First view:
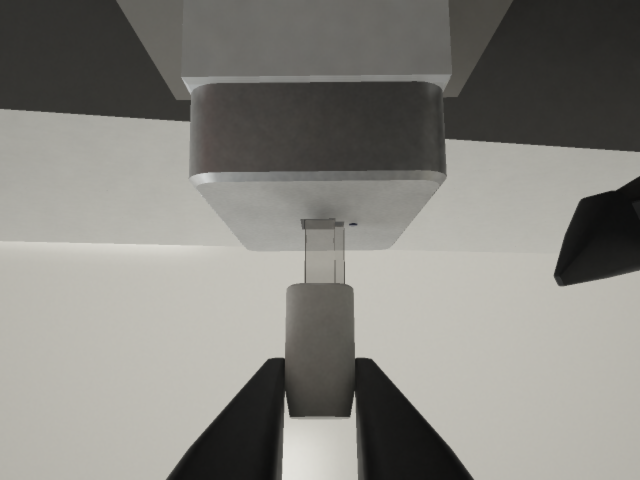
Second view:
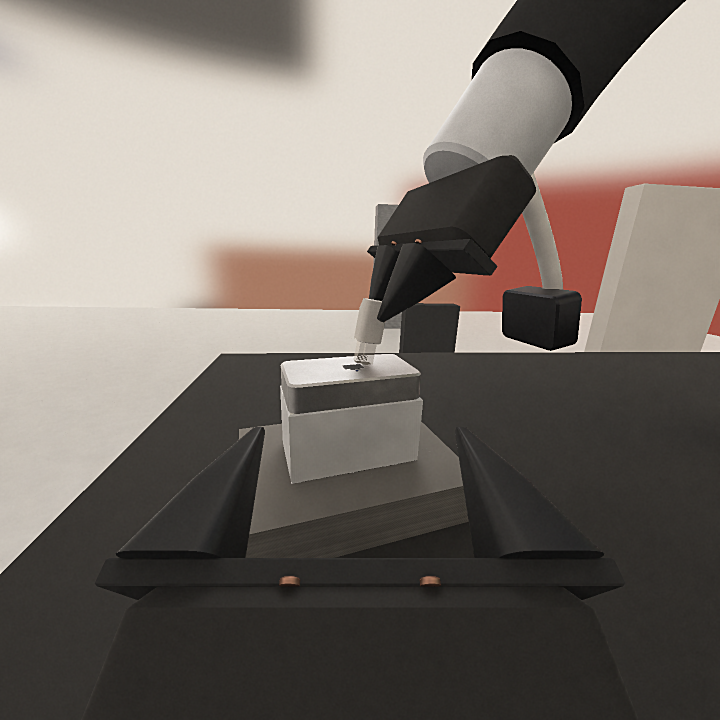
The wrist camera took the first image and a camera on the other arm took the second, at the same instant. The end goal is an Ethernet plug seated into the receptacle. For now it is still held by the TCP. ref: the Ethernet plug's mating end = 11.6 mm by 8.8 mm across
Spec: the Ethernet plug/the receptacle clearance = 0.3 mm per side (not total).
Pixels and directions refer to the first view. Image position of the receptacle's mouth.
[318, 224]
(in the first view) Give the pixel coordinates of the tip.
[319, 228]
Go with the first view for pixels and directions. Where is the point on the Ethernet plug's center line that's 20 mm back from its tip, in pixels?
[319, 314]
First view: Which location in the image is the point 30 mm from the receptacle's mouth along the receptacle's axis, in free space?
[319, 349]
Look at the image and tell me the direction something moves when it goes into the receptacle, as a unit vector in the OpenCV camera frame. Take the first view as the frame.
[-0.01, -0.99, 0.17]
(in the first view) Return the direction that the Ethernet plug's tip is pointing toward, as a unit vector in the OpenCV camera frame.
[0.00, -0.94, 0.33]
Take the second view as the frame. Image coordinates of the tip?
[362, 362]
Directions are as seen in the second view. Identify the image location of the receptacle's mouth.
[352, 366]
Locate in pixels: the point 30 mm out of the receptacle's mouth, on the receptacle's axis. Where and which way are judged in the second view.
[353, 322]
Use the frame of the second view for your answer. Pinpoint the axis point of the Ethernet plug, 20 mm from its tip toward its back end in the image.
[368, 333]
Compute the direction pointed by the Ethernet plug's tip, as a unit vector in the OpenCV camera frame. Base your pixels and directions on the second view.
[-0.19, 0.95, 0.24]
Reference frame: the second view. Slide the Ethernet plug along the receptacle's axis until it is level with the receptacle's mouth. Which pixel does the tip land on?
[362, 366]
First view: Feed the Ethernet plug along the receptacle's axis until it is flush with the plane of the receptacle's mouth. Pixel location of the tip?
[319, 218]
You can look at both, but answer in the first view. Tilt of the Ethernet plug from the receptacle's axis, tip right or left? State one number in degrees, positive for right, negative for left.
1
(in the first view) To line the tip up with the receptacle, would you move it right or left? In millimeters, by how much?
Left, 0.4 mm
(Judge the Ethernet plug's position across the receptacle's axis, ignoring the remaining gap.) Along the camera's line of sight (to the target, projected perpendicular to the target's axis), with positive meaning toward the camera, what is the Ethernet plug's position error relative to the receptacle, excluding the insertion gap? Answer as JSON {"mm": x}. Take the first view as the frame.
{"mm": 6.9}
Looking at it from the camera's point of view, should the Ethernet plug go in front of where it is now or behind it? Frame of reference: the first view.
behind
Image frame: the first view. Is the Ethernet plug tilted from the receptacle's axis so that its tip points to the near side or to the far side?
Far side
